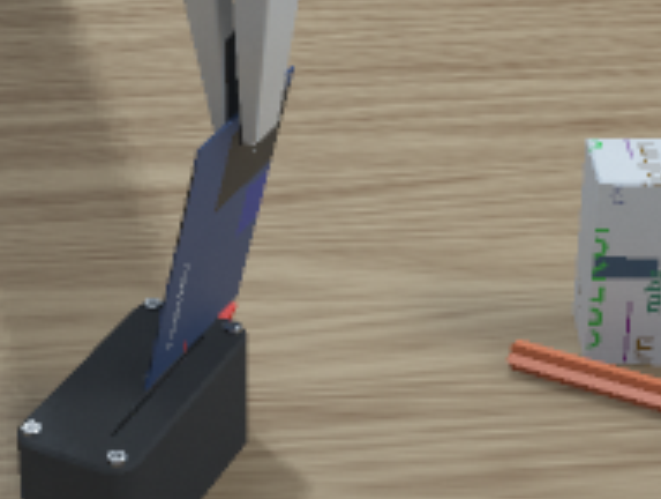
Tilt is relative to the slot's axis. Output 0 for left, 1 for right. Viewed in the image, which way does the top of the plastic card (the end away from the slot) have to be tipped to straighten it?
0

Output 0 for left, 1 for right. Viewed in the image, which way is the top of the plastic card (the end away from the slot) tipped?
1

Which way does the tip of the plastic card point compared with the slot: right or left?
Left

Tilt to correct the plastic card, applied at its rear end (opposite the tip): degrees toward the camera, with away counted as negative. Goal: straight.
-7.8°

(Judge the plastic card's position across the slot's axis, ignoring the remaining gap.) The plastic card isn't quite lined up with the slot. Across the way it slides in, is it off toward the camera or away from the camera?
away

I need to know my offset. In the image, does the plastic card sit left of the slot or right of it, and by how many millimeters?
Right of it, 9.9 mm
